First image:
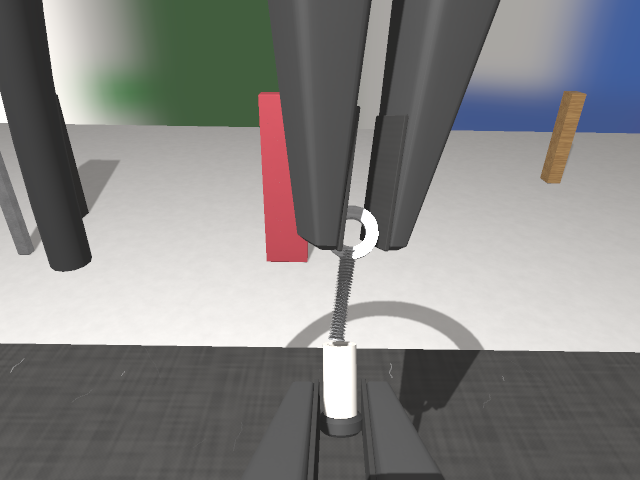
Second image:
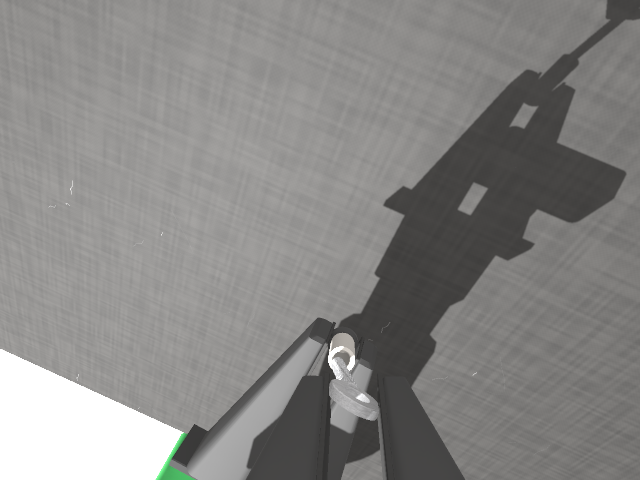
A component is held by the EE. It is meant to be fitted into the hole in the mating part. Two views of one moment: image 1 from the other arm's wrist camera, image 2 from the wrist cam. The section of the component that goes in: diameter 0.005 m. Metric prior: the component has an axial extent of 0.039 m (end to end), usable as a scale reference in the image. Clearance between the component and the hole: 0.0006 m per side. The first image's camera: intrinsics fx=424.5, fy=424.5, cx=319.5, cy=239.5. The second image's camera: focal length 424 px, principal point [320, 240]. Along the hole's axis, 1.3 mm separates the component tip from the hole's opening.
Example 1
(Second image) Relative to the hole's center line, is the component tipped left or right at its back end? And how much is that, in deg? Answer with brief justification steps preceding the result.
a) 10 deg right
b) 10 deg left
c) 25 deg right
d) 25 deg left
Tip at [337, 363]
30 mm back along its center line: [353, 397]
If it were straight, that would be at [334, 398]
The difference has a component of 18.9 px right
At about 3.53 px/mm, that's 18.9 / 3.53 = 5.4 mm
Its back end leans asin(5.4 / 30) = 10° that way, so its tip points left
Answer: a

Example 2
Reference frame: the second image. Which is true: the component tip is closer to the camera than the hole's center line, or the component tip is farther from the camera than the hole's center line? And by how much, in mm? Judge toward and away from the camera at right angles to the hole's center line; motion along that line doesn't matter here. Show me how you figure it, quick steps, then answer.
The second image: tip at [337, 363], hole at [341, 359]
The first image: tip at [336, 340], hole at [339, 344]
Let g be the gap along the axis, d the offset away from the second image's camera, and s the offset to the right in the second image
s ≈ -1.4 mm
In the second image it looks 1.4 mm out along the axis: 0.31 g + 0.95 d + 0.01 s = 1.4
In the first image it looks 1.1 mm out along the axis: 0.99 g - 0.16 d + 0.06 s = 1.1
Solving: g = 1.4 mm, d = 1.0 mm
Answer: farther, 1.0 mm

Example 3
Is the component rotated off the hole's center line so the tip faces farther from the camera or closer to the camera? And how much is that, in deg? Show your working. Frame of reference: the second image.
Tip at [337, 363]
30 mm back along its center line: [353, 397]
If it were straight, that would be at [334, 398]
The difference has a component of 2.8 px closer to the camera
At about 3.45 px/mm, that's 2.8 / 3.45 = 0.8 mm
Its back end leans asin(0.8 / 30) = 2° that way, so its tip points farther from the camera
Answer: farther, 2 deg

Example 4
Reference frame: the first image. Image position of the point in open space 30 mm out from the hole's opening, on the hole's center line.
[337, 239]

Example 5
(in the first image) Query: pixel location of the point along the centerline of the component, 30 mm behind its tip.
[350, 236]

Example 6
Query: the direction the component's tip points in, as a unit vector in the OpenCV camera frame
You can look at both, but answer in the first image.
[-0.15, 0.98, -0.15]

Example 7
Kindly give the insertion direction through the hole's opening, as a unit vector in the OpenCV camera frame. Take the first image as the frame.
[0.01, 1.00, -0.07]

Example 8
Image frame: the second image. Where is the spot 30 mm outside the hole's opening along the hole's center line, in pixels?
[339, 393]

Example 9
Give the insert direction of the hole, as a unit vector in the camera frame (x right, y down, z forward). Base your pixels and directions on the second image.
[0.07, -0.04, 1.00]

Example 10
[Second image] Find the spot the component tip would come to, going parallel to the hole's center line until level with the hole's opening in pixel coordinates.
[337, 362]

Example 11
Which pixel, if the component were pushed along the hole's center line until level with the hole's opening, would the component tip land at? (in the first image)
[336, 344]

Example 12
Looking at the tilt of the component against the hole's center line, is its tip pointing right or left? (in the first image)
left

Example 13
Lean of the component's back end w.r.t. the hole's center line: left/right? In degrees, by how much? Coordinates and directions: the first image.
right, 9 deg

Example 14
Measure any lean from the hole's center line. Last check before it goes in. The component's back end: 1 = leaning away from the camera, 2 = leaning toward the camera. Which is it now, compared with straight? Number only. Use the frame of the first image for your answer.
1

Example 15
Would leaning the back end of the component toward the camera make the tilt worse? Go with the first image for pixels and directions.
No

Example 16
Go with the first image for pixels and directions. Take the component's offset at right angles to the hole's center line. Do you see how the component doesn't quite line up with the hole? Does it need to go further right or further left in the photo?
It needs to go further right.
